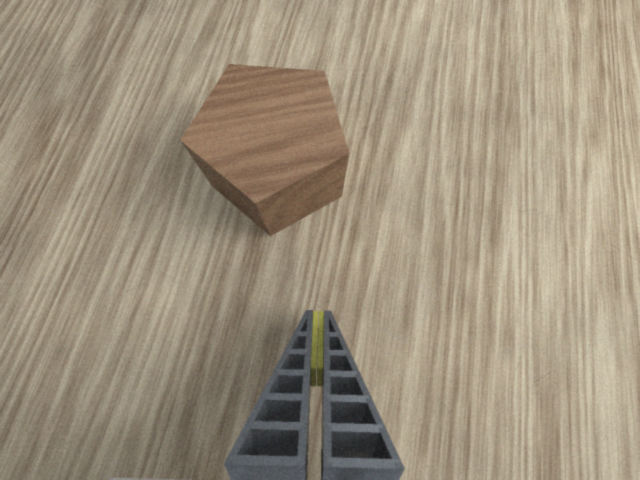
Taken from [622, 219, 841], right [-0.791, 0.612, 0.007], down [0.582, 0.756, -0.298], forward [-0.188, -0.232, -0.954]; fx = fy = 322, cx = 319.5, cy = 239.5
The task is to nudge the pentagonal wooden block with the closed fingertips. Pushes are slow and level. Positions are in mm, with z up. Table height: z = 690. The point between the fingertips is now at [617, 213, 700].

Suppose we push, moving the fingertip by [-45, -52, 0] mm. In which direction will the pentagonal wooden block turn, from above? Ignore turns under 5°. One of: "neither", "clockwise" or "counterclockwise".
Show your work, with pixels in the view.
The push goes from [318, 320] to [326, 175].
In the view, it goes mostly up.
The center of mass is at [274, 151]. Projected to the push's height, it's at [276, 162].
The push's line passes right of the center of mass.
Pushing up, right of the center of mass, turns it counterclockwise.
Answer: counterclockwise
